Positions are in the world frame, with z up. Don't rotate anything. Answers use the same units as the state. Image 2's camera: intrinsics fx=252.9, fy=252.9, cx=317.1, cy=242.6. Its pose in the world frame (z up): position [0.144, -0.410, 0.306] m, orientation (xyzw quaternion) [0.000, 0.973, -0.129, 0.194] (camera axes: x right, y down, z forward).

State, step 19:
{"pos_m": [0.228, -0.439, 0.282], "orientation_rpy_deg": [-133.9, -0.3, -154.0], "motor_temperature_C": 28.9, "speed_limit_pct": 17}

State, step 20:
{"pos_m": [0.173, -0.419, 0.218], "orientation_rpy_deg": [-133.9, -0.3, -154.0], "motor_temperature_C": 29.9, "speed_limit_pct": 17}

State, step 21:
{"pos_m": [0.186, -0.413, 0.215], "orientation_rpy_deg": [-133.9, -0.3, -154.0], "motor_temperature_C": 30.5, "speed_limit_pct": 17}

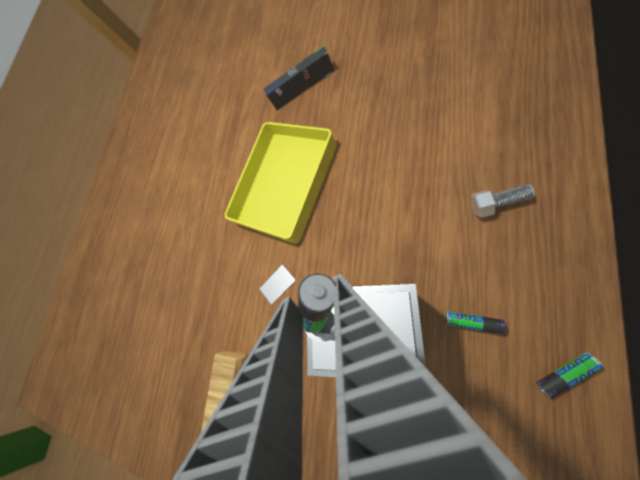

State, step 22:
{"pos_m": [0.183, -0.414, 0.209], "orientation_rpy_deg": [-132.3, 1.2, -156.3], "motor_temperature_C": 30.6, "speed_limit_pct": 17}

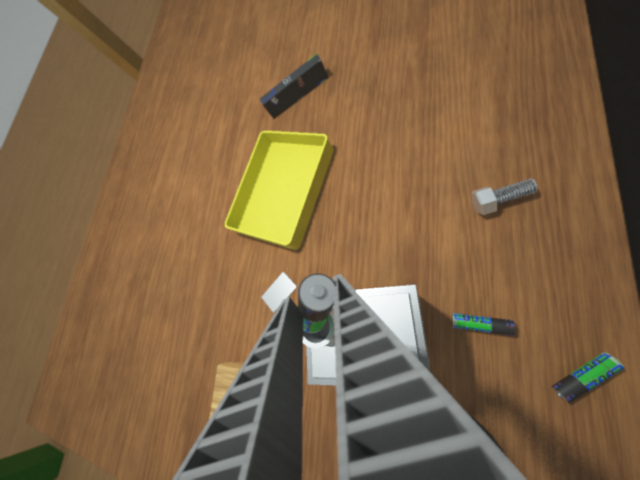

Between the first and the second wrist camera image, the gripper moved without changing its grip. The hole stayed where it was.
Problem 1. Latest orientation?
[-132.3, 1.2, -156.3]
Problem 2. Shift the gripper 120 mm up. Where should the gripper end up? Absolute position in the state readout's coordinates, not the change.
[0.183, -0.414, 0.329]
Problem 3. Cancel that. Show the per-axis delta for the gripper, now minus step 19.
[-0.045, 0.025, -0.073]
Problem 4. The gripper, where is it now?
[0.183, -0.414, 0.209]
